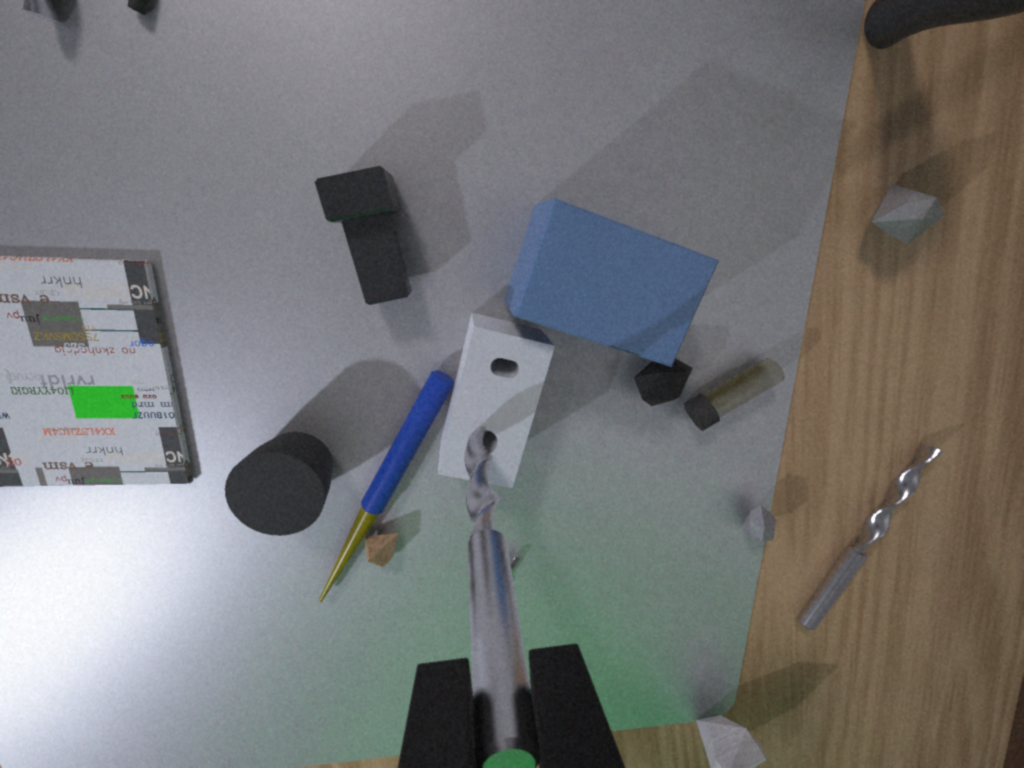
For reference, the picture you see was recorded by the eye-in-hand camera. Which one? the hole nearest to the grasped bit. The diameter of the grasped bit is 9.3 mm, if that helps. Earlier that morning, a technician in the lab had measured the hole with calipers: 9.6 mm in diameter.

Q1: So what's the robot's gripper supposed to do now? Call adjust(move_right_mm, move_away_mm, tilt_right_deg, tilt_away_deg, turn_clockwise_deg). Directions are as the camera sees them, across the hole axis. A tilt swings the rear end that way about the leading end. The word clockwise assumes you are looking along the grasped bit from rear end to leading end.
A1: adjust(2.6, 3.1, 0, -1, 0)
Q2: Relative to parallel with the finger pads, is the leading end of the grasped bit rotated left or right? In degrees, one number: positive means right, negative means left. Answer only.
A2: 0
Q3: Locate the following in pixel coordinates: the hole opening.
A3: (484, 442)
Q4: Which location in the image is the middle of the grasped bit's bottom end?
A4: (476, 435)
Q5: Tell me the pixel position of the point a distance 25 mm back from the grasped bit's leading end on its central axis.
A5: (480, 470)
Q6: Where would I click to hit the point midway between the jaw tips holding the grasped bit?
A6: (502, 695)
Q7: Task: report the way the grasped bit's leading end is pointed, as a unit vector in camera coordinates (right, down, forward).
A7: [-0.11, -0.33, 0.94]
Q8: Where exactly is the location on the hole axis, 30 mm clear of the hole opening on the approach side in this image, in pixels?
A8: (489, 485)
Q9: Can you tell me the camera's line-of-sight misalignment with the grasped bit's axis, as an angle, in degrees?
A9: 25
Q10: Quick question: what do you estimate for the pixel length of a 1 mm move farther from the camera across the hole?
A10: 2.5
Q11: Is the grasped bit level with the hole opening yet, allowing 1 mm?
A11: yes
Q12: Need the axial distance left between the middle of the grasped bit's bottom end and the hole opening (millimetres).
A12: 0.2
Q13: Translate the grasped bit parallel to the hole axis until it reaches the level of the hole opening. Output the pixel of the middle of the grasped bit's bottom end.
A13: (476, 435)
